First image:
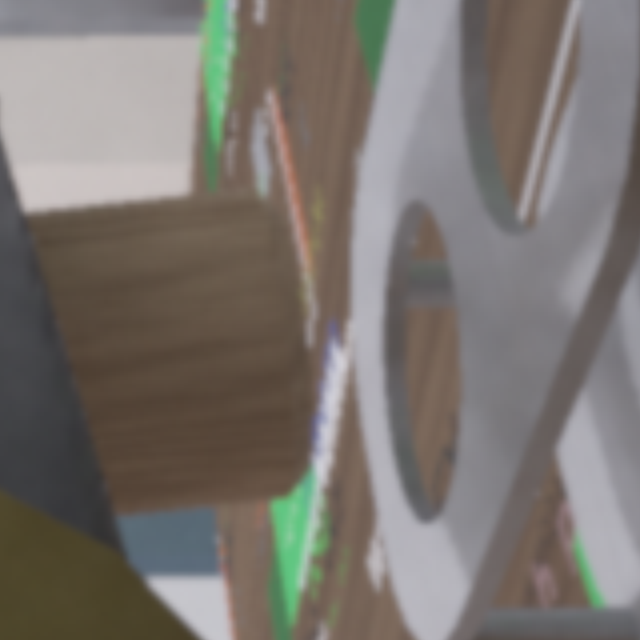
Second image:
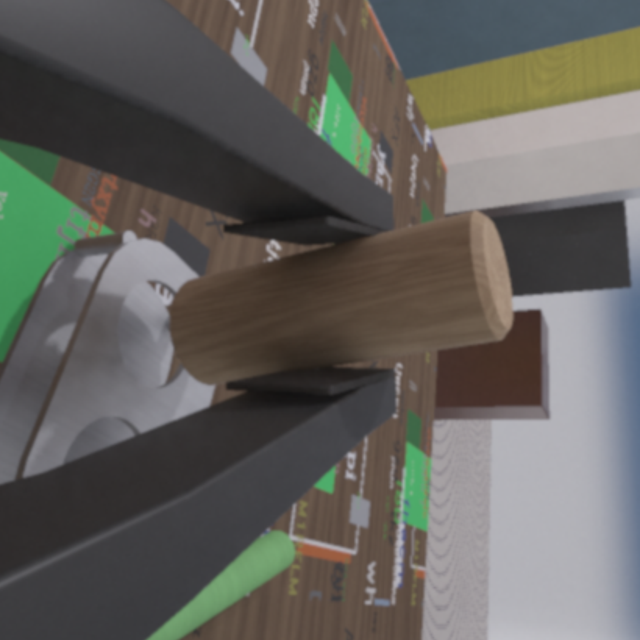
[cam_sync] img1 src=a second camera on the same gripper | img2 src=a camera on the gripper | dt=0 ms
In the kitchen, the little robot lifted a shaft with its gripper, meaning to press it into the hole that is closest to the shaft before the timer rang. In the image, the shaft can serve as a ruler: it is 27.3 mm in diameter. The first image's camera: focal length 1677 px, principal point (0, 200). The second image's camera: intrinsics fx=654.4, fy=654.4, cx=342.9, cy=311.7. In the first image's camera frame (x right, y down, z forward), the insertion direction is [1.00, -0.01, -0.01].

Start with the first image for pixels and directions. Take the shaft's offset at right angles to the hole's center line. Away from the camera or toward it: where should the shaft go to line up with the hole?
Toward it
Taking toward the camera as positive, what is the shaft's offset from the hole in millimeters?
-4 mm
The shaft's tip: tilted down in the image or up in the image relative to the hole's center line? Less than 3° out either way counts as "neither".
Up
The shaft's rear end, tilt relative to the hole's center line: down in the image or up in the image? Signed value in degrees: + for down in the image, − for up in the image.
5
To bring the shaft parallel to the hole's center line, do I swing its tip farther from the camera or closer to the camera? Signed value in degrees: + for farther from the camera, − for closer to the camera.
3
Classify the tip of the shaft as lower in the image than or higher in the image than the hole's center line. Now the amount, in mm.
2 mm higher
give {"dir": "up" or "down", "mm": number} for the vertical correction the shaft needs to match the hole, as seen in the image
{"dir": "down", "mm": 2}
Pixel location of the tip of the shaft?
(290, 339)
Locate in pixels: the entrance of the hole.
(418, 360)
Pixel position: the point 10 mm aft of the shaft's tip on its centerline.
(176, 351)
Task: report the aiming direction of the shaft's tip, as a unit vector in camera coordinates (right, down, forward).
[0.99, -0.11, -0.04]
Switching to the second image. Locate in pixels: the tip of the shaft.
(199, 332)
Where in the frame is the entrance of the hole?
(157, 333)
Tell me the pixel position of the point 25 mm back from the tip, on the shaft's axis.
(284, 315)
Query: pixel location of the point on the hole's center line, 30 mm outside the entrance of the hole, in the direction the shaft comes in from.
(257, 326)
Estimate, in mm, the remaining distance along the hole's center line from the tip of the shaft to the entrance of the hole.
10 mm
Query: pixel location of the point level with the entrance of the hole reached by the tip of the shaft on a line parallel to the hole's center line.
(167, 334)
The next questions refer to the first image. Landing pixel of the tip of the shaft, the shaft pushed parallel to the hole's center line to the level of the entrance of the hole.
(407, 338)
